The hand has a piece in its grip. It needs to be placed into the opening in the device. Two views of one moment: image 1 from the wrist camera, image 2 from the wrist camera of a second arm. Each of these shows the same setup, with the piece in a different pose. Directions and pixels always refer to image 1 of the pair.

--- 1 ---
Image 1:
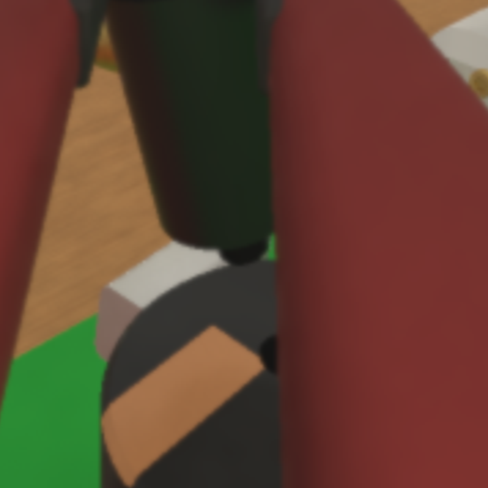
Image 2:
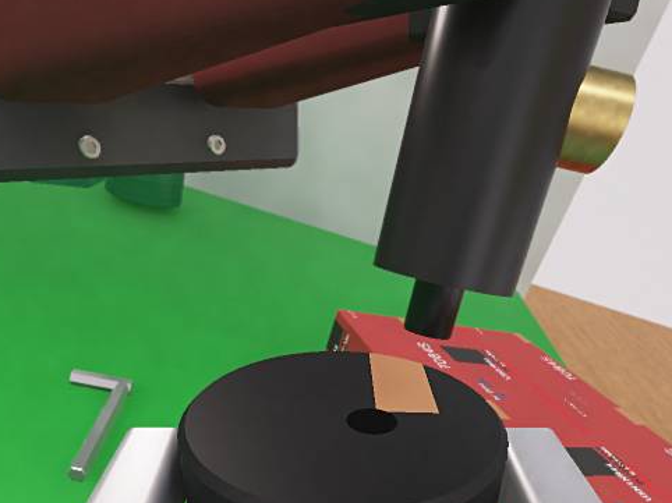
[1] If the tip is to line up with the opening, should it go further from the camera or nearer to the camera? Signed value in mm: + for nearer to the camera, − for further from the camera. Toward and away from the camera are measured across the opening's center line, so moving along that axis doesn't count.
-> 3.0

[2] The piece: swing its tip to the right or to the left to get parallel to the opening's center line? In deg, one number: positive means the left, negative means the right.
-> 14

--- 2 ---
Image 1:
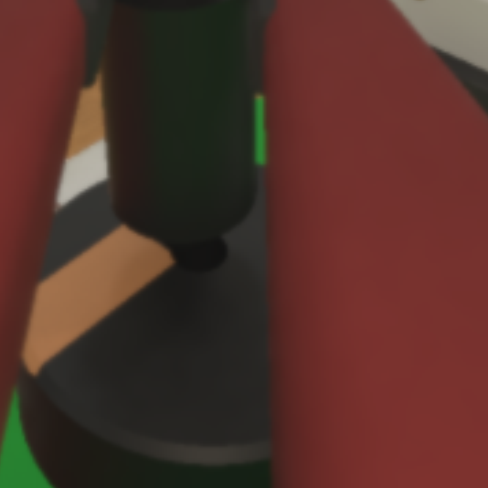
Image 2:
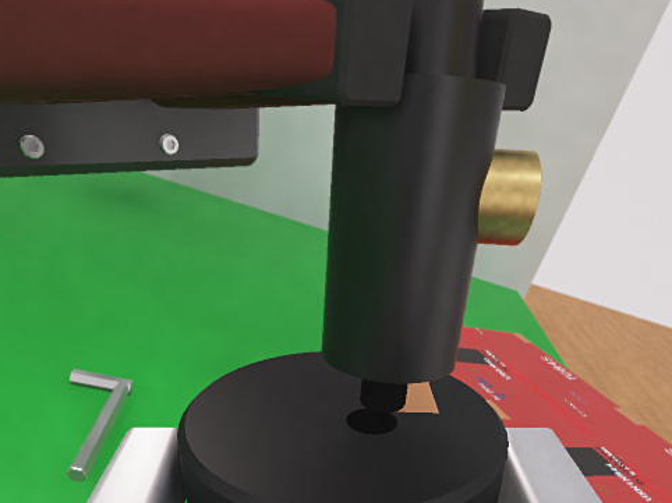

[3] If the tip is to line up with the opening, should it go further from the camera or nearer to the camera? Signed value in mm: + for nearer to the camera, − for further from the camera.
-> 0.2

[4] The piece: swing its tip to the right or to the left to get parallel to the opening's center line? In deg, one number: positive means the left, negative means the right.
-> 3

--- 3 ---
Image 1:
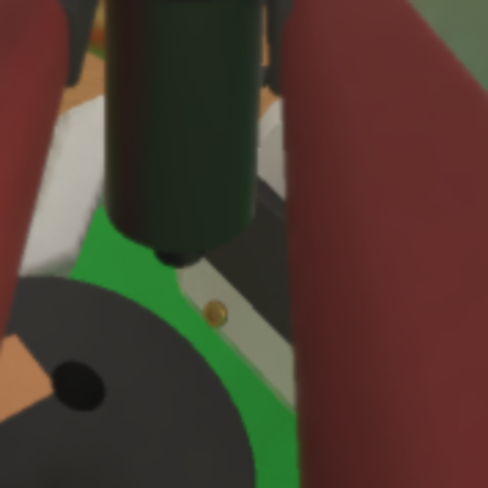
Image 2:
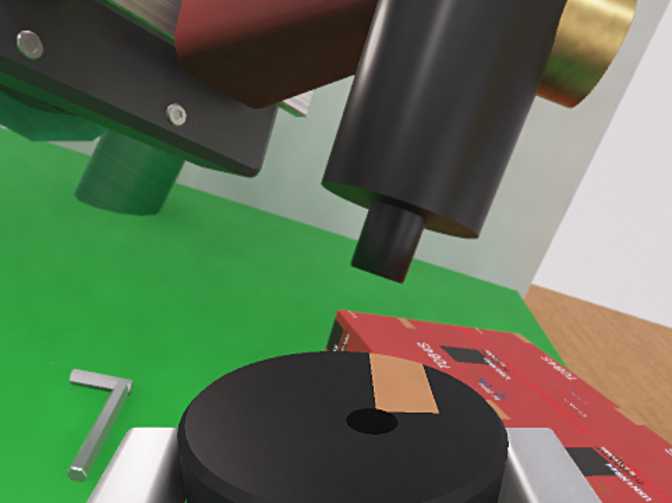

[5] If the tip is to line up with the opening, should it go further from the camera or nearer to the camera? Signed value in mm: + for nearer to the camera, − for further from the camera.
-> 4.4

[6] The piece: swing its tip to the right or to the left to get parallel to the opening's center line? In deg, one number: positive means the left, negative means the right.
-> 21

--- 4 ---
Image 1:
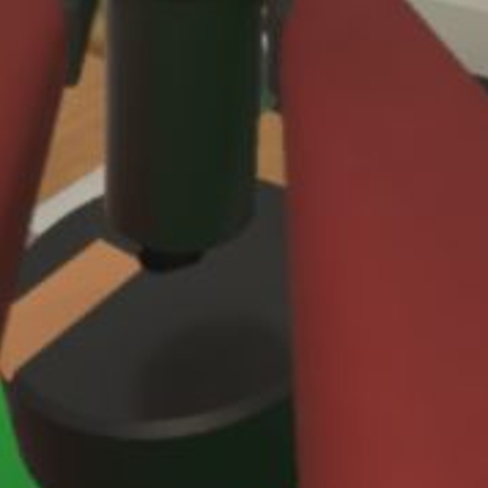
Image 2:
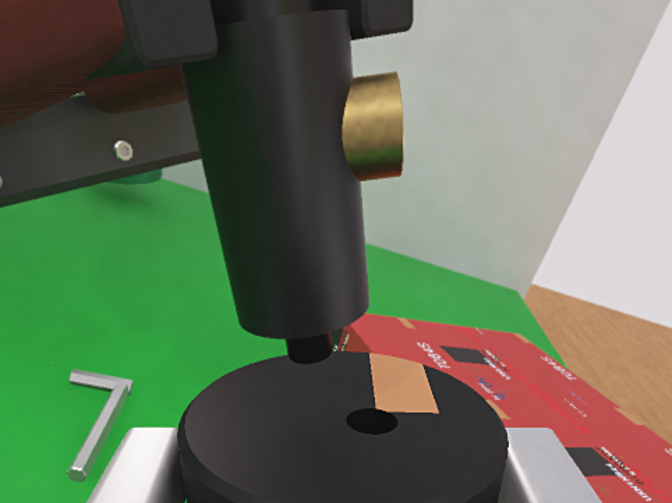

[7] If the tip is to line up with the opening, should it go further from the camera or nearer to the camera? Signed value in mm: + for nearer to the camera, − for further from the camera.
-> -10.3

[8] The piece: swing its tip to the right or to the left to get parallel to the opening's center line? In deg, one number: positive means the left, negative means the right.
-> -9

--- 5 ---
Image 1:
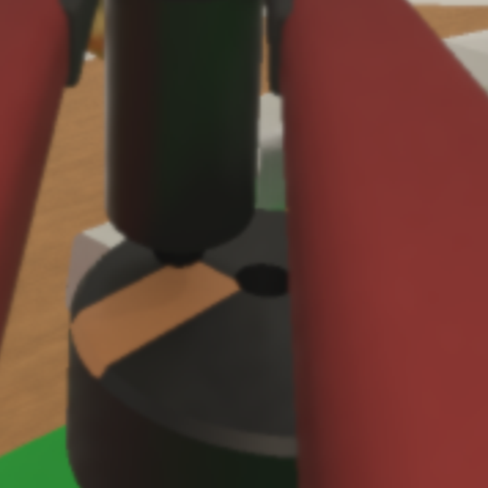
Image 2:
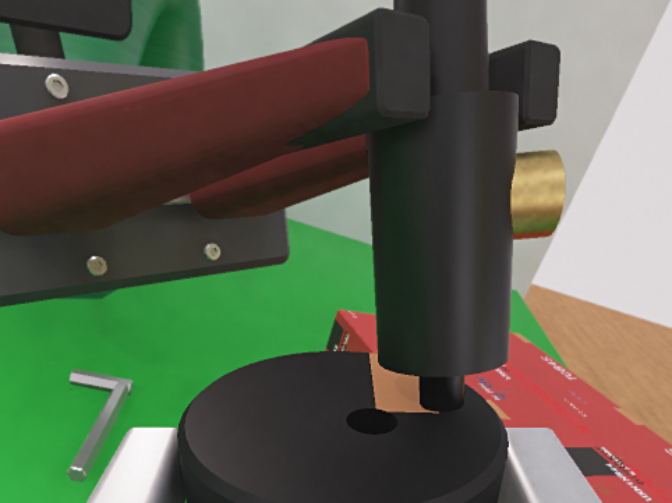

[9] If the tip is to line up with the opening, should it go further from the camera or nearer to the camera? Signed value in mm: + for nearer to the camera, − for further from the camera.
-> 3.7

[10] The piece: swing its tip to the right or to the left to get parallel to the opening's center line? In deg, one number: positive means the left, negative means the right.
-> 1

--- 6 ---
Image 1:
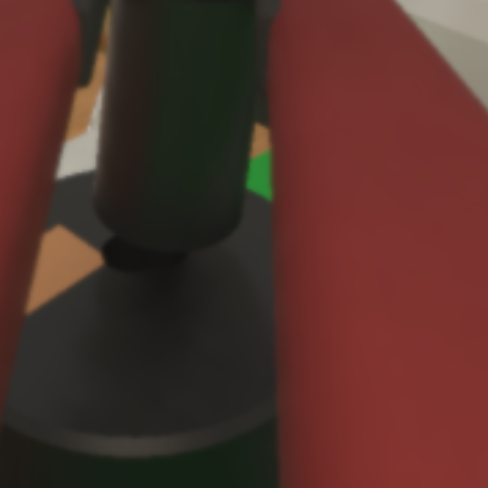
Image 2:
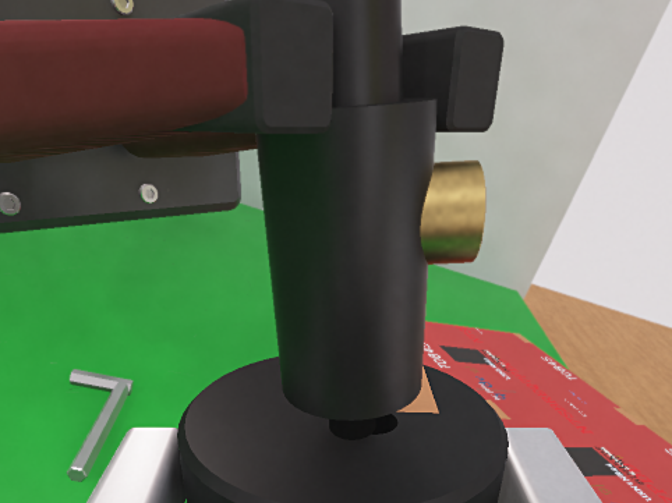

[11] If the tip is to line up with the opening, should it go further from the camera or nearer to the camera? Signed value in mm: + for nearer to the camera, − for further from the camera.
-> -0.2

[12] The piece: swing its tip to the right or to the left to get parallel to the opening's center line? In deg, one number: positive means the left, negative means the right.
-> -5
